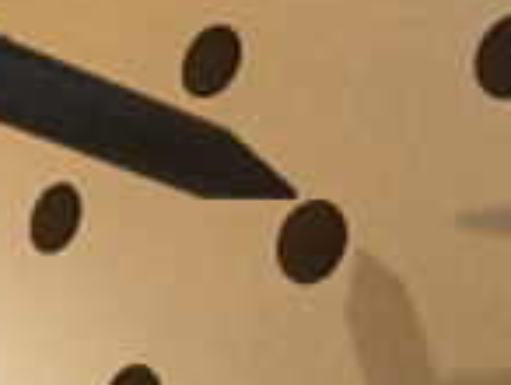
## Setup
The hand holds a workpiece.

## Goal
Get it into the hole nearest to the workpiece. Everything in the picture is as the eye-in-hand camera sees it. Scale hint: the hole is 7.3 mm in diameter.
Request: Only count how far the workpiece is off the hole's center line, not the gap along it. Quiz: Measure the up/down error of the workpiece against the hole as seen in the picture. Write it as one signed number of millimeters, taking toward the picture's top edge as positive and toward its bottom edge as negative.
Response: +2.9 mm
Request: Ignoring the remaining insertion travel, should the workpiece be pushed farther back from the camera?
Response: Yes.
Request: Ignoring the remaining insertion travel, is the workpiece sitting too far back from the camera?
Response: No.
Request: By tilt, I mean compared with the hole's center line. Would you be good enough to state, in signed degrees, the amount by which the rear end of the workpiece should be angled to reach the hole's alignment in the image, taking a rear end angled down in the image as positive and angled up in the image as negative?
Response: -2°
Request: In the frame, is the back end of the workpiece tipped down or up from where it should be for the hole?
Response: down
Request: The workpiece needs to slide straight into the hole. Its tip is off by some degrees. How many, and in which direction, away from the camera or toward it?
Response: 6 degrees, toward the camera.
